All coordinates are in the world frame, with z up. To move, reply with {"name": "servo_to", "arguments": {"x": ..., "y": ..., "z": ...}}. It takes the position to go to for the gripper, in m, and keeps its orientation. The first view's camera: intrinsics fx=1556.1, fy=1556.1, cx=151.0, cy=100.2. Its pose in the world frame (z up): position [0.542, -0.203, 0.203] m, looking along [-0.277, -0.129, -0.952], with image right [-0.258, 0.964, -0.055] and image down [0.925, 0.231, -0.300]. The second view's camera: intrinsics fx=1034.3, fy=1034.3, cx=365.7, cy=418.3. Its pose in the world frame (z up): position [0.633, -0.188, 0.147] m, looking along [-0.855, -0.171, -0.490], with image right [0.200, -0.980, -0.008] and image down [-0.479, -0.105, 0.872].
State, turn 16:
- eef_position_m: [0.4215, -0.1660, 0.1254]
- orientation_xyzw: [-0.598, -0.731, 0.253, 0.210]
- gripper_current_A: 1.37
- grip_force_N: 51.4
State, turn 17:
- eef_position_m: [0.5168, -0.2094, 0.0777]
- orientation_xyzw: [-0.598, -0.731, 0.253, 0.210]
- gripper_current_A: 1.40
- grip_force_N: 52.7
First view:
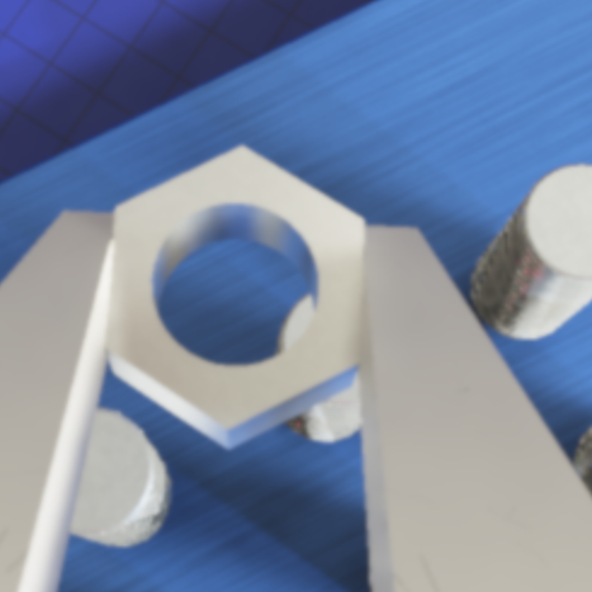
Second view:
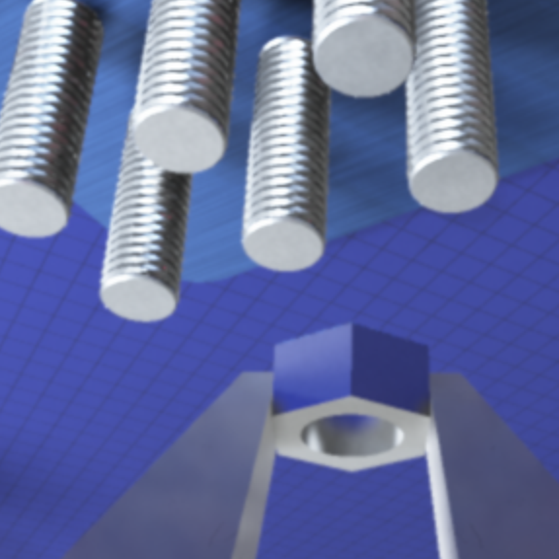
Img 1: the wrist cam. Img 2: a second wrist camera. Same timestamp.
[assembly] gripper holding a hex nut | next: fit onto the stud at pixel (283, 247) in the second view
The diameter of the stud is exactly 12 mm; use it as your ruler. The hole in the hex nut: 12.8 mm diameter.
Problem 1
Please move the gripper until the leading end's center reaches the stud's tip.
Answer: {"name": "servo_to", "arguments": {"x": 0.5137, "y": -0.1999, "z": 0.0574}}
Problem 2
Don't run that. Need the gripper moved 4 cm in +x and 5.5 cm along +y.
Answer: {"name": "servo_to", "arguments": {"x": 0.5568, "y": -0.1544, "z": 0.0777}}
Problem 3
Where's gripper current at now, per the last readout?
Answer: 1.40 A
